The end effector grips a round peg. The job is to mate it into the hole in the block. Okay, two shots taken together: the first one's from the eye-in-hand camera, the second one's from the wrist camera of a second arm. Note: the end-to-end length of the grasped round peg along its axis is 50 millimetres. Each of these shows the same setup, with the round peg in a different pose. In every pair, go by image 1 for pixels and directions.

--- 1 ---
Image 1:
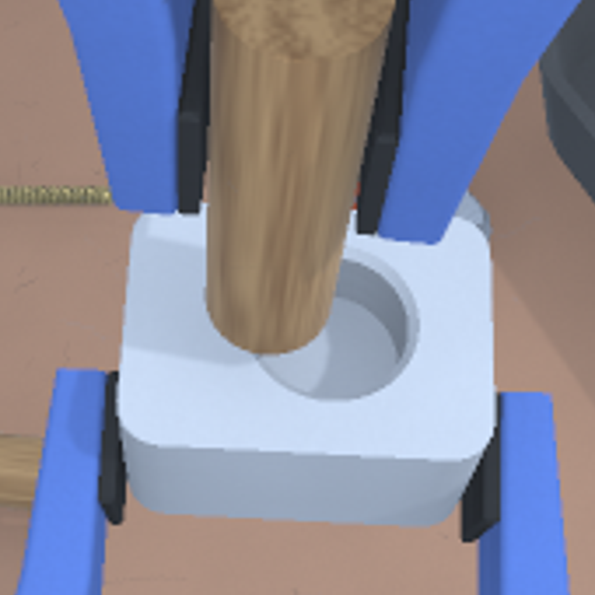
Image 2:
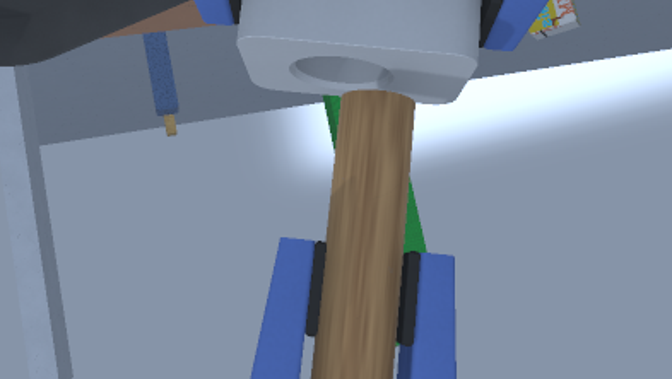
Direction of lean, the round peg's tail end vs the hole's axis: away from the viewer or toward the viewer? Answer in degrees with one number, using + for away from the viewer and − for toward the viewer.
0
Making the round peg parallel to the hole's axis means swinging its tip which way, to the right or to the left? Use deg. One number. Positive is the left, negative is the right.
-1
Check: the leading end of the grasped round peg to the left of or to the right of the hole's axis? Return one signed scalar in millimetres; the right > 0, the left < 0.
-7
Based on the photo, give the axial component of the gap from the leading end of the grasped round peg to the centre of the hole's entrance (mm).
4 mm

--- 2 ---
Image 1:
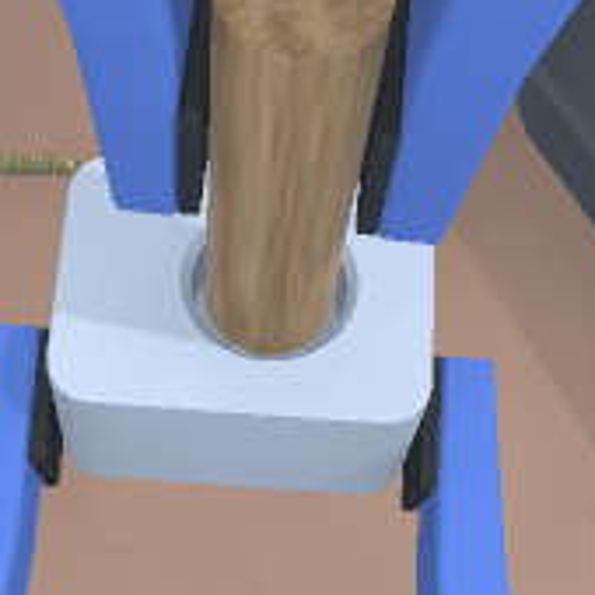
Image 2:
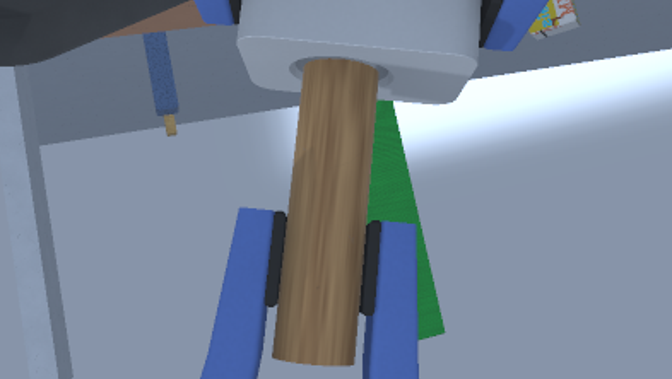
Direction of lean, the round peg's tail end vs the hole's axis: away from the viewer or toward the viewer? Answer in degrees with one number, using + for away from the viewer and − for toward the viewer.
0
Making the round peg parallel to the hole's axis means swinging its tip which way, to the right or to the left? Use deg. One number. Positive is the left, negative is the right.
0
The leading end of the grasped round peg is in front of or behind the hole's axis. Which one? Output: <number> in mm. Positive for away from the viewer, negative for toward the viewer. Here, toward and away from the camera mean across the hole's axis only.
-2
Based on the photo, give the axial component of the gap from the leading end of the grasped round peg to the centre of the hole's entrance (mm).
0 mm

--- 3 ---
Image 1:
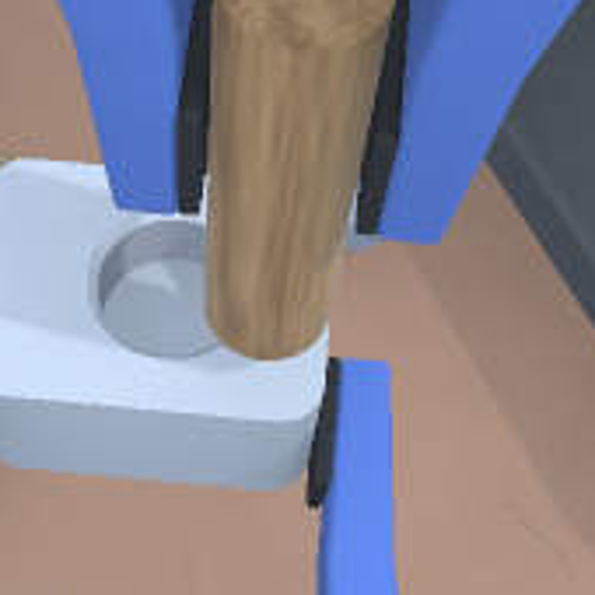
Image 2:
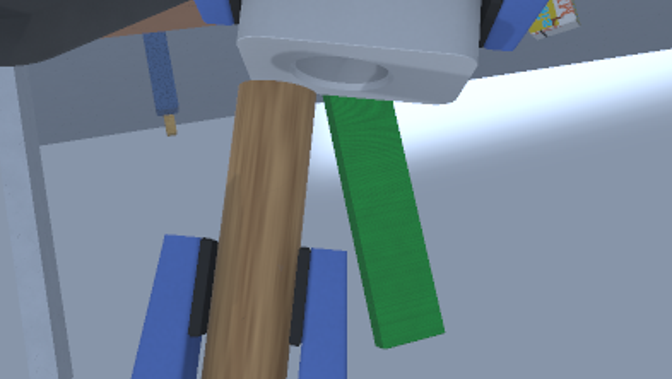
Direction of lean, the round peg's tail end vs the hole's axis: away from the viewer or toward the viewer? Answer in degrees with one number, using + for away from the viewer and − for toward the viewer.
2
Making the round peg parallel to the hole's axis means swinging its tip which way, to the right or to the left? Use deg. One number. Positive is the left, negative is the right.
0
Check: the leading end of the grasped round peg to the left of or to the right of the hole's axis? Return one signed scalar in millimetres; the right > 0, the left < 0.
10
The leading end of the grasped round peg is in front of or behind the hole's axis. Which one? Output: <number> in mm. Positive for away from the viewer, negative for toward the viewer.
-5
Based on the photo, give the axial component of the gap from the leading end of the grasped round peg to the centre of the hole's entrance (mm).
6 mm

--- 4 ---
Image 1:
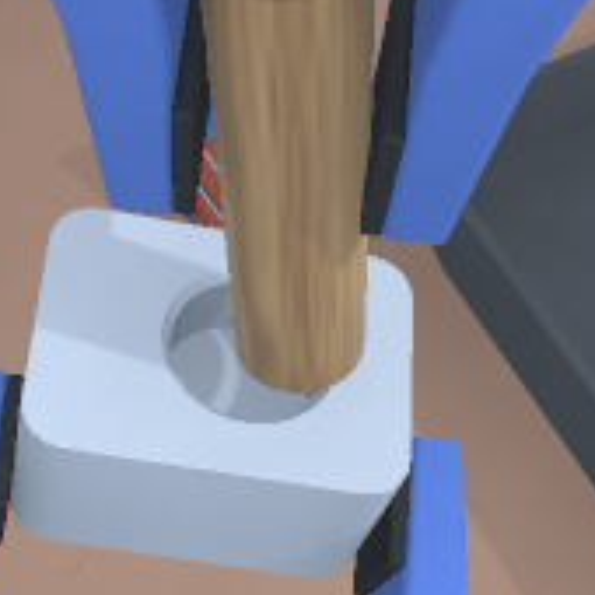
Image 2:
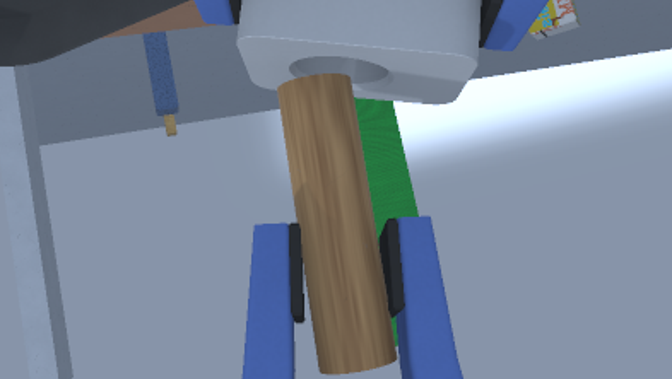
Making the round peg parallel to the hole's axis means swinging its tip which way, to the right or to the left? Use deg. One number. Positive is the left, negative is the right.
15
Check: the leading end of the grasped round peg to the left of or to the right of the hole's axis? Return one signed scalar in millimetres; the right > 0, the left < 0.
5
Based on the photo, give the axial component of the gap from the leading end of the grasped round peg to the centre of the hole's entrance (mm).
2 mm

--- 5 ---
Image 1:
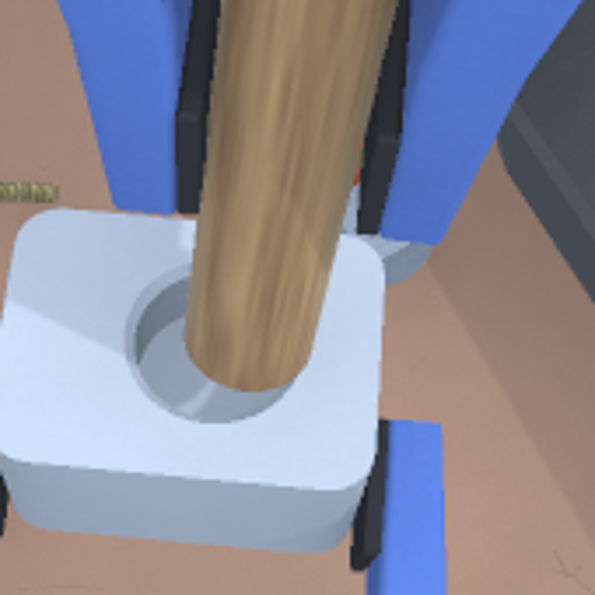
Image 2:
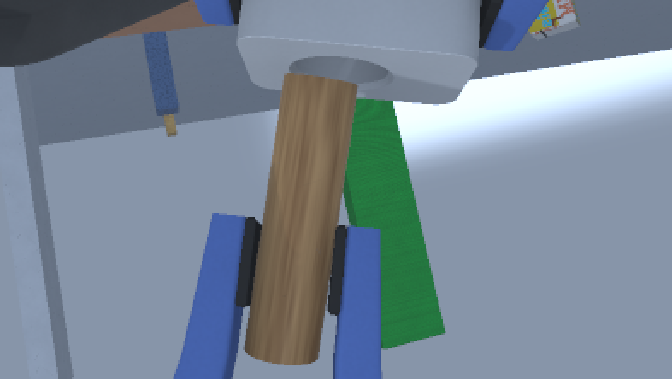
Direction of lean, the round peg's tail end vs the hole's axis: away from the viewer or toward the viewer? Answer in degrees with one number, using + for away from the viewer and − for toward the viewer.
12
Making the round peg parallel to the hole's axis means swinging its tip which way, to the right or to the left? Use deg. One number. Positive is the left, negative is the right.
-3
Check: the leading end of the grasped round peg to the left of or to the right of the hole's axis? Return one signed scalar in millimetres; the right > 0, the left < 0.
4
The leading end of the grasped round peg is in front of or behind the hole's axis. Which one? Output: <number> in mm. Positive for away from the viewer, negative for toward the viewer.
0
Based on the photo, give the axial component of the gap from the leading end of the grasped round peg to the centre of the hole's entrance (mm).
2 mm

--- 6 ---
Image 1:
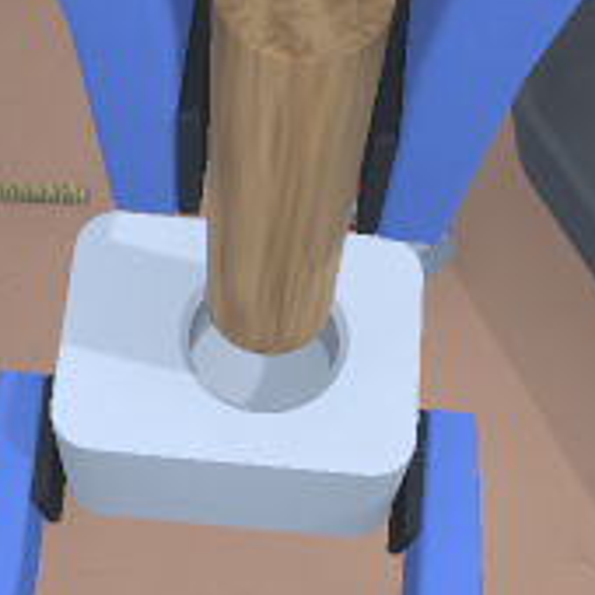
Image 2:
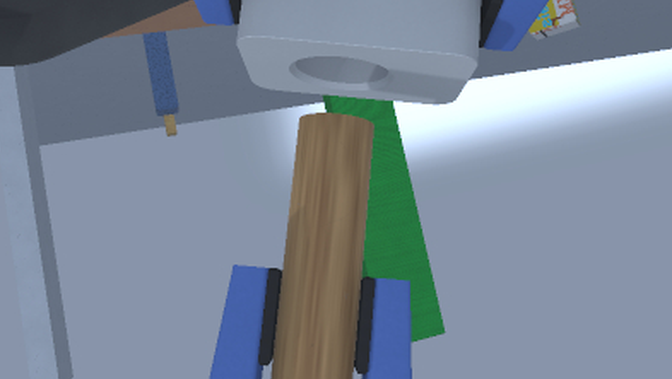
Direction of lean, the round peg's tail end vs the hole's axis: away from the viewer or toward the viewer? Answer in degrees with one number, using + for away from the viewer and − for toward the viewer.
0
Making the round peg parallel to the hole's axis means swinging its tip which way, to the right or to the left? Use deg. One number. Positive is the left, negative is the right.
0
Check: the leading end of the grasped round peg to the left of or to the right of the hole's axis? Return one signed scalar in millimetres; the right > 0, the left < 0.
0
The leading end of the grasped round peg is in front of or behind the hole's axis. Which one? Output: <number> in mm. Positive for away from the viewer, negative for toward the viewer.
0
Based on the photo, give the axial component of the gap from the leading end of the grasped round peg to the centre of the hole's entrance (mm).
9 mm
